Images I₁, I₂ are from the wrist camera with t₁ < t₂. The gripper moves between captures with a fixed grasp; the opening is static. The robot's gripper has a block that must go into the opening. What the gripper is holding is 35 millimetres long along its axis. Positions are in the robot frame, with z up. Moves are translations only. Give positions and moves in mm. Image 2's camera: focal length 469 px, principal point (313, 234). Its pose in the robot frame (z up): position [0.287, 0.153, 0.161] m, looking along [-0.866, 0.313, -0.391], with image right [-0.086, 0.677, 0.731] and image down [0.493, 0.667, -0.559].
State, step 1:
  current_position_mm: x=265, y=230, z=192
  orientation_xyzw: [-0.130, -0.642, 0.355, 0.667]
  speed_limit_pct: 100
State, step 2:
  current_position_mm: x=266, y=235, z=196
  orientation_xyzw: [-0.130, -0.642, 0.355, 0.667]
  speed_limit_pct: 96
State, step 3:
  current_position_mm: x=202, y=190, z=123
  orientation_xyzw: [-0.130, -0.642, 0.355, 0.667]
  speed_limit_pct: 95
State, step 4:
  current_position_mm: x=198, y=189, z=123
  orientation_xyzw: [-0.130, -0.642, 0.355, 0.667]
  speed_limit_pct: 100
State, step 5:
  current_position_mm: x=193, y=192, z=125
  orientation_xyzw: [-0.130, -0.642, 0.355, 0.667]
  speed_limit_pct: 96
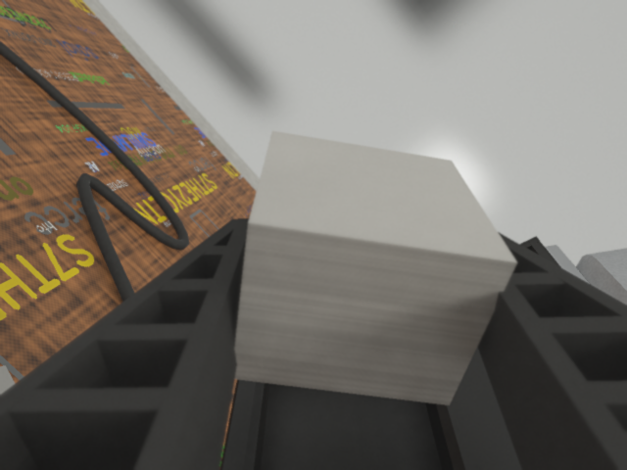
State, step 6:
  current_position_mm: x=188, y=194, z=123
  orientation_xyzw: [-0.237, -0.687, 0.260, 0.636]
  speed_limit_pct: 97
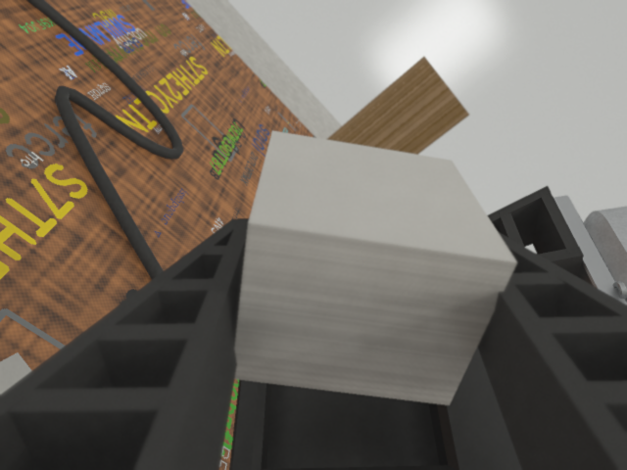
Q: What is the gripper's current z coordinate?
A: 123
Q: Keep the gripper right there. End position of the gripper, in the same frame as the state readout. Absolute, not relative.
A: x=188, y=194, z=123
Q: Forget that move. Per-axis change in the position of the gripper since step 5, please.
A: x=-5, y=2, z=-2
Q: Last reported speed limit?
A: 97%
